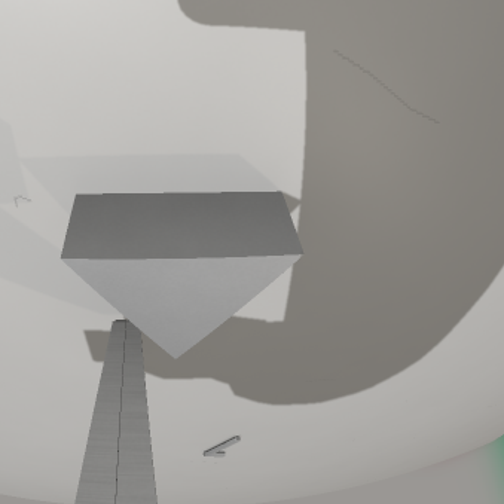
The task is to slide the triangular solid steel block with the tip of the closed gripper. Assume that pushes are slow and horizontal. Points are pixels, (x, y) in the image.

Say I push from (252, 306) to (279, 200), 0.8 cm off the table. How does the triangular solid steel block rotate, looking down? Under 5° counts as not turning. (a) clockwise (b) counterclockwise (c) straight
b
